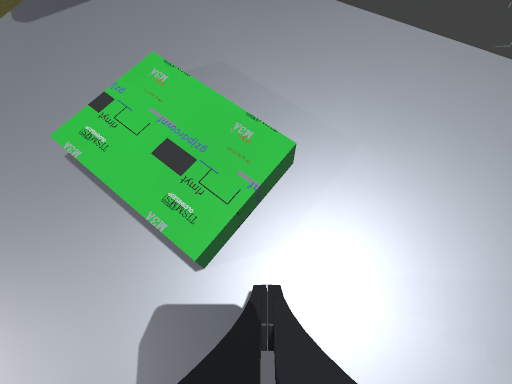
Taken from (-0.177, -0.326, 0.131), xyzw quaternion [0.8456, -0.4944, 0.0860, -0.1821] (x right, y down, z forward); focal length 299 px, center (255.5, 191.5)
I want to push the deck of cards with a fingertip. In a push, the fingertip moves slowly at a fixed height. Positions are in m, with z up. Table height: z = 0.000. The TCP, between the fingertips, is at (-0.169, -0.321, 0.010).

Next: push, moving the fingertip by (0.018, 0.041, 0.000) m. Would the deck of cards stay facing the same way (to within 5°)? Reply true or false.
true
